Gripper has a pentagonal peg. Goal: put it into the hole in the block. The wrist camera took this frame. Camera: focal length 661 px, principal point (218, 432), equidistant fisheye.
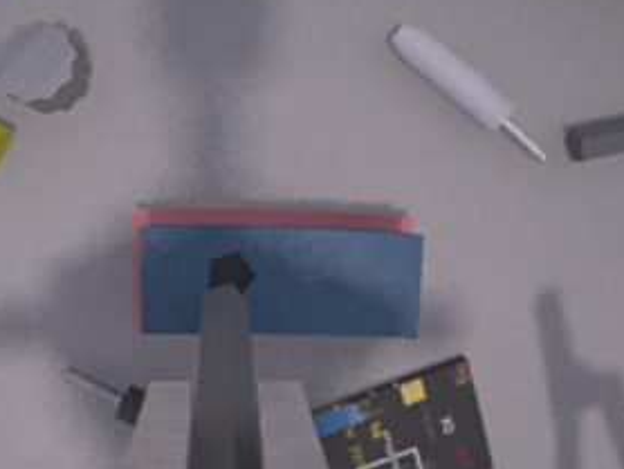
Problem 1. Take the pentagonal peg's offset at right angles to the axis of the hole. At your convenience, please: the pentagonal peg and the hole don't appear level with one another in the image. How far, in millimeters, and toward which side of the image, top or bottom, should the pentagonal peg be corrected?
Toward the top, 7 mm

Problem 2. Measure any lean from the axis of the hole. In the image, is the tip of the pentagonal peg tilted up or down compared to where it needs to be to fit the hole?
up

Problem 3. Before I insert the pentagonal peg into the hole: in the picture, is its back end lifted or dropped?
Dropped

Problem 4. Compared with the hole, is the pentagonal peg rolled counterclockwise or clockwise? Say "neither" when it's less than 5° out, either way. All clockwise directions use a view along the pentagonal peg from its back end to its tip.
neither

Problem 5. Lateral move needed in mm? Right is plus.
1 mm

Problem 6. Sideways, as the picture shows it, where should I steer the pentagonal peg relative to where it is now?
Further right

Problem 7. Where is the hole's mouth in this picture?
(230, 275)

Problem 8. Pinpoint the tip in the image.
(224, 304)

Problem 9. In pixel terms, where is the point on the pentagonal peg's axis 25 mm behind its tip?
(223, 361)

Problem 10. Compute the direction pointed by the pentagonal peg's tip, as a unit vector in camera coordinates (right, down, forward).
[0.01, -0.62, 0.79]

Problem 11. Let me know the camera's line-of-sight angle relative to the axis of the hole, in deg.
6

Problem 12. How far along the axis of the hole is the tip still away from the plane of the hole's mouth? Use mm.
Can't tell exactly when looking along the axis: probably 0 to 12 mm. A side view would settle it.
